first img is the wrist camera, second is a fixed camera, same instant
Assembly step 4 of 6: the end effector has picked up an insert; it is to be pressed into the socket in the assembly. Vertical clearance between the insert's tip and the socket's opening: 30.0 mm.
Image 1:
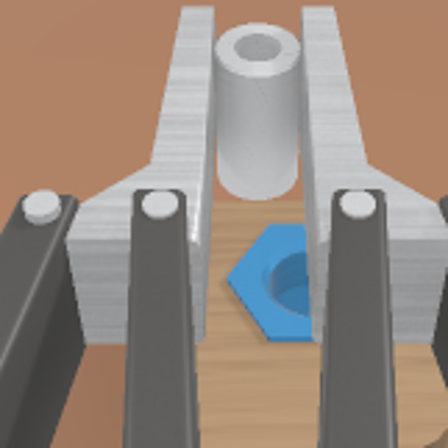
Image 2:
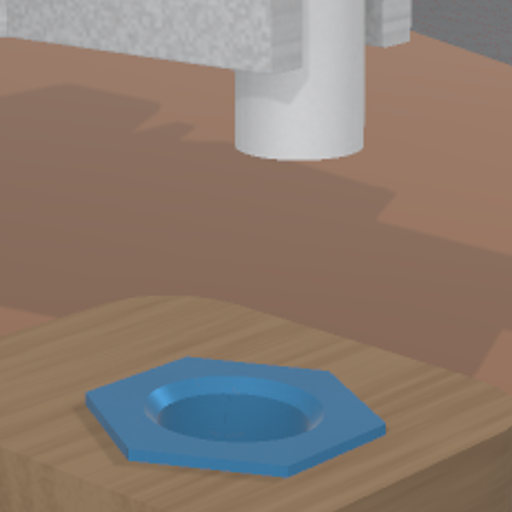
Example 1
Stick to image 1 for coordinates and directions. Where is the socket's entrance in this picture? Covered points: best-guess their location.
[312, 276]

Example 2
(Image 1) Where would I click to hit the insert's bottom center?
[257, 171]

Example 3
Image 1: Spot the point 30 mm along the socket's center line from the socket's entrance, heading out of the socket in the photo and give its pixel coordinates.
[315, 168]

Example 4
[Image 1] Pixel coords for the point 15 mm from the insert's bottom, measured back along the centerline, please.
[257, 110]

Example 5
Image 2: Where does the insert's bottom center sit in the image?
[299, 145]

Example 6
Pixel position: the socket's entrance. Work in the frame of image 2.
[234, 407]

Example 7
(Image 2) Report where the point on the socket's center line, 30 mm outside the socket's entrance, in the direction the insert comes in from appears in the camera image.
[244, 162]

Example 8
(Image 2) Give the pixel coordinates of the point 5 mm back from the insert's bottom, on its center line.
[299, 103]

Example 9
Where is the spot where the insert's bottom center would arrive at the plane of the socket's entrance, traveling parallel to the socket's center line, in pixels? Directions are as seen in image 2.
[287, 382]

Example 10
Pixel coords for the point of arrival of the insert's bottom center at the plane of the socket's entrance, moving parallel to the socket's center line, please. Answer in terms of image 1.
[260, 280]

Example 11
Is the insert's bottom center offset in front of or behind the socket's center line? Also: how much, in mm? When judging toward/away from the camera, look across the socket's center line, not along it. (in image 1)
In front, 1.1 mm

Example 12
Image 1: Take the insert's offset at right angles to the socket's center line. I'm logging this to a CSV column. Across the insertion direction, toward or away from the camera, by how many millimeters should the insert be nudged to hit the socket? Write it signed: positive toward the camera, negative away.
-1.1

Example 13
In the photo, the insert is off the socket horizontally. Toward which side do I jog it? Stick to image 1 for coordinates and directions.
The right side

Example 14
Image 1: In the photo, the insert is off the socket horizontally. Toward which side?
The left side

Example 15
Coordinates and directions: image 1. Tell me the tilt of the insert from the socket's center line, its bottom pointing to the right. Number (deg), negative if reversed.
-1

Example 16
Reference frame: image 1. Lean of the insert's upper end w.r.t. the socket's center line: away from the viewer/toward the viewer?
Toward
